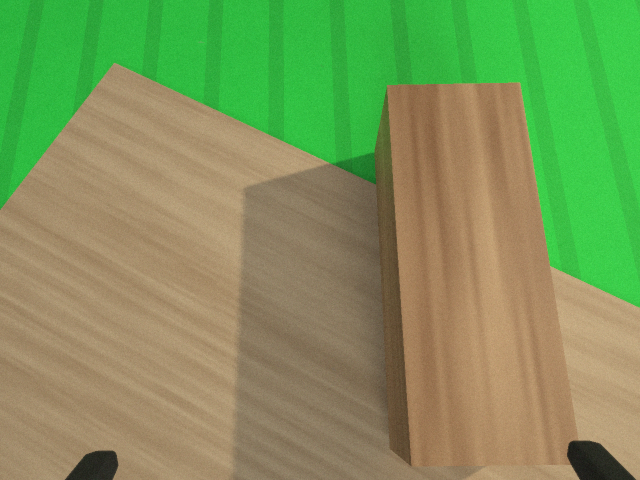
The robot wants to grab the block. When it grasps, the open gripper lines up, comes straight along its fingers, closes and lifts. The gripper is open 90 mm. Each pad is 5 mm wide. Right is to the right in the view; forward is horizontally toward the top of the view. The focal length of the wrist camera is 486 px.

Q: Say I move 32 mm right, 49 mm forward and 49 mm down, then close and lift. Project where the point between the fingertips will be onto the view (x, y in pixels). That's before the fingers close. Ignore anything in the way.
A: (432, 274)

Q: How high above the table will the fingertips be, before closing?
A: 21 mm

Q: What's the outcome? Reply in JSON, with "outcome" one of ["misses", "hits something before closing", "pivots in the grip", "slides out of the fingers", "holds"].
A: {"outcome": "holds"}

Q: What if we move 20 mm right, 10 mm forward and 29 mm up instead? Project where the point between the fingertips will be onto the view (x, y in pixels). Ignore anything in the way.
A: (482, 403)

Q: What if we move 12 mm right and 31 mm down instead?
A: (384, 441)

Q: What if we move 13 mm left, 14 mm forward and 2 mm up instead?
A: (278, 382)

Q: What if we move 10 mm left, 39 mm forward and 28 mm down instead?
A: (303, 292)
